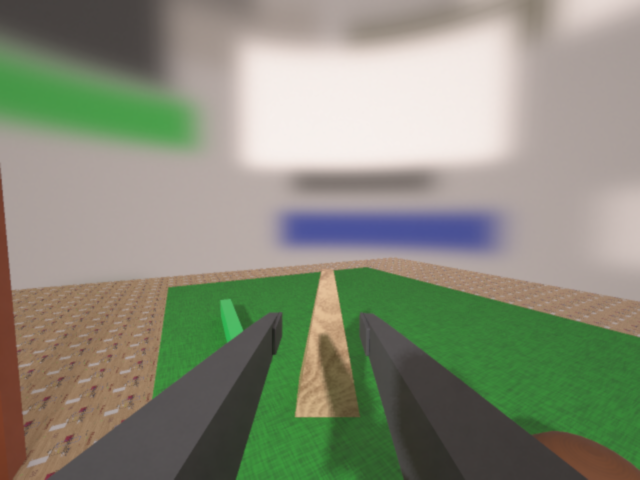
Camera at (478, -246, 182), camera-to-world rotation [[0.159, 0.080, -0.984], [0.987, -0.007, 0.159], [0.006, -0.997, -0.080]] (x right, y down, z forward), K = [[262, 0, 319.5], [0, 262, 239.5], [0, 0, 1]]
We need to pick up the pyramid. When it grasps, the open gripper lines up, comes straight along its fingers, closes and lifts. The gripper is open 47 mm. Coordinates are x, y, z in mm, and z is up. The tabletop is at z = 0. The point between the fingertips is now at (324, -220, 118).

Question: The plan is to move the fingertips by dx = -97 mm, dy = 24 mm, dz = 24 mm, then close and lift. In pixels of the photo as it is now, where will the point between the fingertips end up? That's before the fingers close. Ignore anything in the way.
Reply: (329, 259)

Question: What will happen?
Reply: The fingers miss it, and close on air.

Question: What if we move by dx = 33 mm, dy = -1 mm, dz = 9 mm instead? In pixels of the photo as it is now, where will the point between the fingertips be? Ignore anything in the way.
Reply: (330, 332)

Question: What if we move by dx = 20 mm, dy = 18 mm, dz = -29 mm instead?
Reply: (359, 386)
